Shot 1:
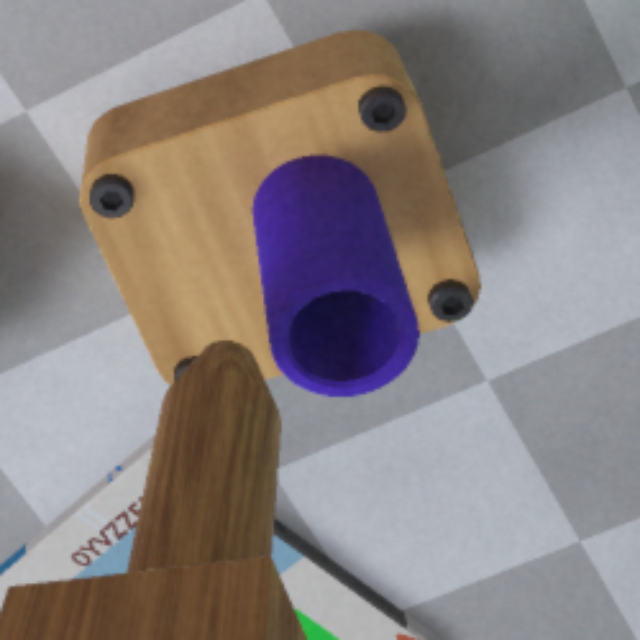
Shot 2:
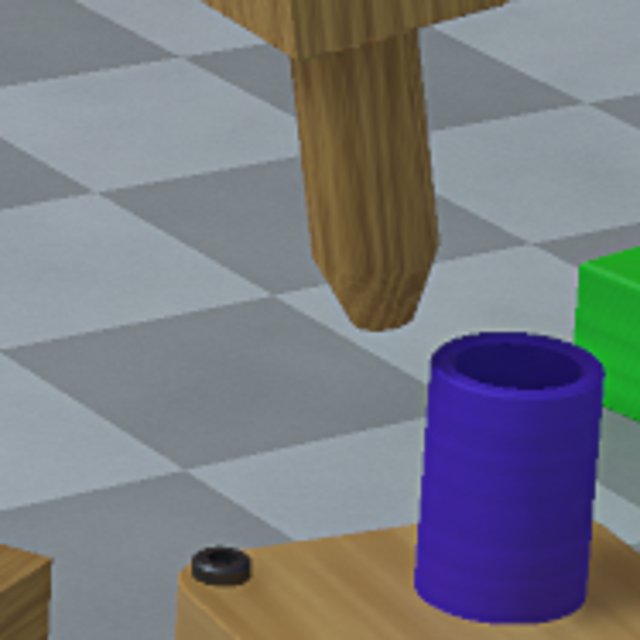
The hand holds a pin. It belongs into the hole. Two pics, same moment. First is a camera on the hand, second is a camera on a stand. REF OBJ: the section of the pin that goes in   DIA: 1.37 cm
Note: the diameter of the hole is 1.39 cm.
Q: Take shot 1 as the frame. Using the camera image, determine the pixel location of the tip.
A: (228, 363)
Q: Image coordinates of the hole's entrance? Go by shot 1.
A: (344, 339)
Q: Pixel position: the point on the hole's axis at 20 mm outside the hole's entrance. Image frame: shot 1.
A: (375, 477)
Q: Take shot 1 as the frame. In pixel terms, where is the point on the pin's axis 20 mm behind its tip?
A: (207, 510)
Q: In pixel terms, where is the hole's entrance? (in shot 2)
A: (518, 362)
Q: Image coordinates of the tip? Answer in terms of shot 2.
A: (383, 318)
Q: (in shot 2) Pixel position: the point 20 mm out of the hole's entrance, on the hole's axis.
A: (531, 187)
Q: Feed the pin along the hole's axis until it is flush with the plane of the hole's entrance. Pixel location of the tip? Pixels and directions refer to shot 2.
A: (380, 358)
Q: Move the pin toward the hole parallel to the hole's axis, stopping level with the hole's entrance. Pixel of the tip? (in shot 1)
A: (226, 335)
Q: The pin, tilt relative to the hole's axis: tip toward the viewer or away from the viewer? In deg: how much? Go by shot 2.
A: 3° away
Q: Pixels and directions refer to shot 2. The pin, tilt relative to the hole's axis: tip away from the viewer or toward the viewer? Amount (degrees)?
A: 3° away
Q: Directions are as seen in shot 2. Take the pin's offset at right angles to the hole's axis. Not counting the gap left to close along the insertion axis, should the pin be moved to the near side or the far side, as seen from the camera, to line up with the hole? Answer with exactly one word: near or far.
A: far
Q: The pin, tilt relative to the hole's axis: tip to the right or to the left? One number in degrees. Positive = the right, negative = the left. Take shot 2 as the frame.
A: 9
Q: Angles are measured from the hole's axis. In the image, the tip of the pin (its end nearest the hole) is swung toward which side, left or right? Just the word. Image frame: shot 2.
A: right
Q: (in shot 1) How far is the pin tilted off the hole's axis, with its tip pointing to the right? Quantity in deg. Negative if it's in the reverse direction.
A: 10
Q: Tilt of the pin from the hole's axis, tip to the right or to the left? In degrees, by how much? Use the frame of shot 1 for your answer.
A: 10° right
